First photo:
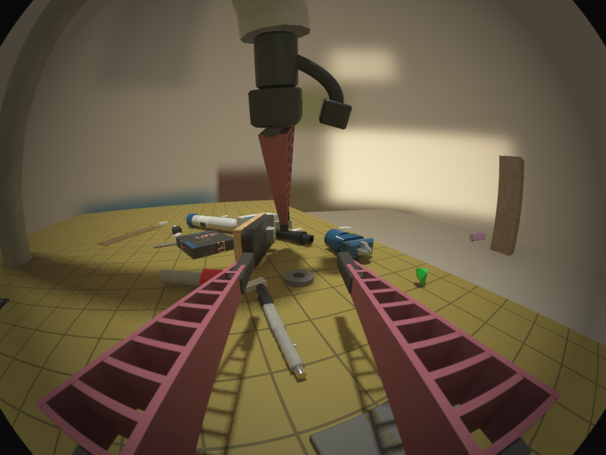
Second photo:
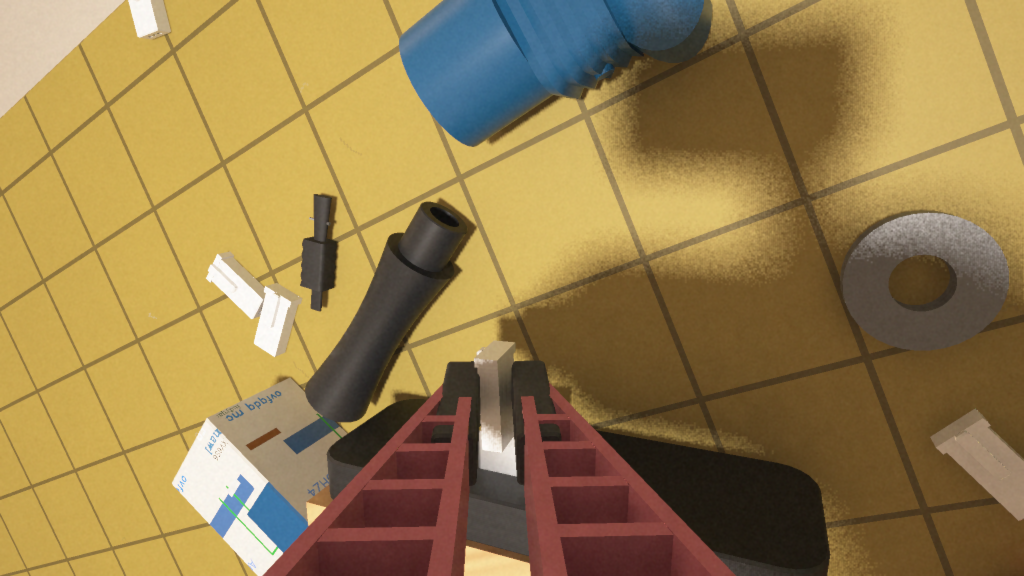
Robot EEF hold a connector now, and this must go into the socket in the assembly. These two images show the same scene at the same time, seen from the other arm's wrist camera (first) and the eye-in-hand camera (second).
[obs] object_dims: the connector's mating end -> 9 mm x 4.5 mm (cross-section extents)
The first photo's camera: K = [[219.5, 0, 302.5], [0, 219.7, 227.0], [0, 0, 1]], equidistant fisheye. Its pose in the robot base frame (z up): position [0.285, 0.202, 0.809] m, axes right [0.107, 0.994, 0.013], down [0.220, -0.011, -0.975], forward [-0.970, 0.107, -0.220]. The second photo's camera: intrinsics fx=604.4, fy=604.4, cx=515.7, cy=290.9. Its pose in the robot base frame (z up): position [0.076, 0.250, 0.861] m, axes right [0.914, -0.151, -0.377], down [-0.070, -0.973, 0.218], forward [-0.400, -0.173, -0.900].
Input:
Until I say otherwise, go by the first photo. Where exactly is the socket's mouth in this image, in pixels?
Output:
[274, 235]

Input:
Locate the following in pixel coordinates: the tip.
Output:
[274, 225]

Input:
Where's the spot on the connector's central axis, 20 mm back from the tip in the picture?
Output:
[290, 224]

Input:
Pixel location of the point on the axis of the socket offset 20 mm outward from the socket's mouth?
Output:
[290, 235]

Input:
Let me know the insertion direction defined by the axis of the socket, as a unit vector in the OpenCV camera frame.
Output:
[-1.00, -0.03, 0.06]

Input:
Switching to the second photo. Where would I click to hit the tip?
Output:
[500, 441]

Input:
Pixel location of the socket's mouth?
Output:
[520, 418]

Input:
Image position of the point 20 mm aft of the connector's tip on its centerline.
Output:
[495, 355]

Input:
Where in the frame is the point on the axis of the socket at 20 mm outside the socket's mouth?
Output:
[521, 338]

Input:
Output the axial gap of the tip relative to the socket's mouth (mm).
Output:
0.4 mm

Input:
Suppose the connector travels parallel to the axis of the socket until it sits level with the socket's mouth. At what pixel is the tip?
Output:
[500, 443]

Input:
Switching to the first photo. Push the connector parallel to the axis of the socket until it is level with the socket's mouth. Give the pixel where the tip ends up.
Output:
[274, 225]

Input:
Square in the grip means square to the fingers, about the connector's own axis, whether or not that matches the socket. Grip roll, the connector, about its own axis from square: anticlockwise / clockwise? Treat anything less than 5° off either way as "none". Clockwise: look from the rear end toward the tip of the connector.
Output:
clockwise

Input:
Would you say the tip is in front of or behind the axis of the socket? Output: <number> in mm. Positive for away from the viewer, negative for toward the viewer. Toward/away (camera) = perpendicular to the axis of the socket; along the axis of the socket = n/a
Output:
-3.5

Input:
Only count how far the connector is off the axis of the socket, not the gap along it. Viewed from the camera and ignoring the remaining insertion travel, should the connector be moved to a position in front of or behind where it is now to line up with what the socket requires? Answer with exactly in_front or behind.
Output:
behind

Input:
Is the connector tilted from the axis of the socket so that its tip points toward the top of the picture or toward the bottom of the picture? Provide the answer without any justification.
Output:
down

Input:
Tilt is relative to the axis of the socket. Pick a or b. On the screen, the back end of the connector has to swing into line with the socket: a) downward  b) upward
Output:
a

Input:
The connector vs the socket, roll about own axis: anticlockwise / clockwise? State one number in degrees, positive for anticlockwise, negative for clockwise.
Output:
2

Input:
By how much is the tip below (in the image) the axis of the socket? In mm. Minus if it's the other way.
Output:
-12.6

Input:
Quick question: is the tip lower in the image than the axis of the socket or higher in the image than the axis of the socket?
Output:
higher

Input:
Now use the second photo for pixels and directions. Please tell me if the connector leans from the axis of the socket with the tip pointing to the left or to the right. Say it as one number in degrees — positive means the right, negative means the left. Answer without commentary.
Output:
2

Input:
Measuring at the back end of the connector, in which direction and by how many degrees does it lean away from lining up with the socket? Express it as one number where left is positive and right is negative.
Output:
+2°
